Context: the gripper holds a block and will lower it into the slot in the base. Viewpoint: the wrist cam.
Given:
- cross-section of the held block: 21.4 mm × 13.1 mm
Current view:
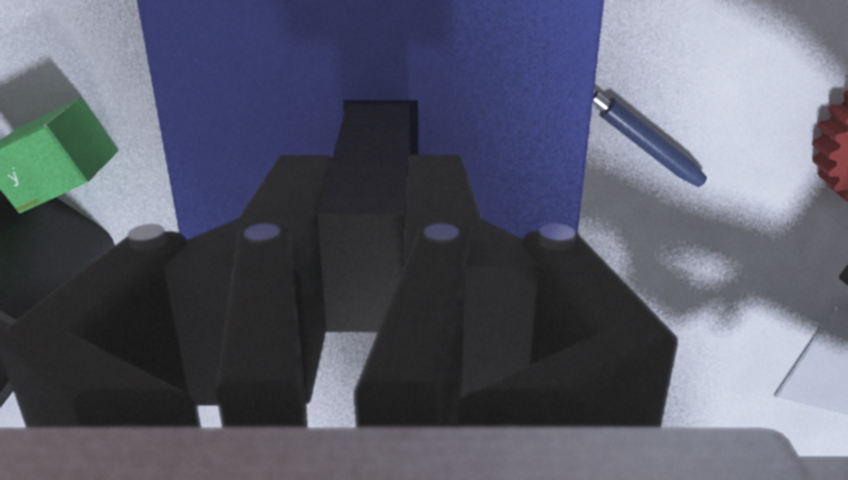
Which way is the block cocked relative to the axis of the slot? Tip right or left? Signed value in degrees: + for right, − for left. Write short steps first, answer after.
Tip at [379, 152]
50 mm back along its center line: [364, 274]
If it were straight, that would be at [362, 273]
The difference has a component of 2.0 px right
At about 6.45 px/mm, that's 2.0 / 6.45 = 0.3 mm
Its rear end leans asin(0.3 / 50) = 0° that way
Final answer: 0

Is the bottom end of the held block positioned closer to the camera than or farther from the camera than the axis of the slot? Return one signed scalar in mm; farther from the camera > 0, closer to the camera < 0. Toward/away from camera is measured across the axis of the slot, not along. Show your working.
Tip at [379, 152], slot at [382, 153]
Gap along the axis ≈ 1.7 mm
Pushed straight in, it lands at [379, 149]
Its miss has a component of 4.1 px closer to the camera
Scale that way ≈ 4.29 px/mm
Offset = 4.1 / 4.29 = 1.0 mm
Final answer: -1.0

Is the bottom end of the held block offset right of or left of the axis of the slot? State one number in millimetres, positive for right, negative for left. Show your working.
Tip at [379, 152], slot at [382, 153]
Gap along the axis ≈ 1.7 mm
Pushed straight in, it lands at [379, 149]
Its miss has a component of 2.9 px left
Scale that way ≈ 4.61 px/mm
Offset = 2.9 / 4.61 = 0.6 mm
Final answer: -0.6

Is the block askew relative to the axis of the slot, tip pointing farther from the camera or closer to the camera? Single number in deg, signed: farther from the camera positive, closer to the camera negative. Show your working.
Tip at [379, 152]
50 mm back along its center line: [364, 274]
If it were straight, that would be at [362, 273]
The difference has a component of 1.0 px farther from the camera
At about 5.48 px/mm, that's 1.0 / 5.48 = 0.2 mm
Its rear end leans asin(0.2 / 50) = 0° that way
Final answer: 0

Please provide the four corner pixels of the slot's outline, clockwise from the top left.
[343, 100], [418, 100], [418, 203], [348, 203]

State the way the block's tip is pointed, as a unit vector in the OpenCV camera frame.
[-0.01, -0.48, 0.87]

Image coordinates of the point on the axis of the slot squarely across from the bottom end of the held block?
[381, 156]

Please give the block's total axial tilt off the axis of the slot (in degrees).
0°
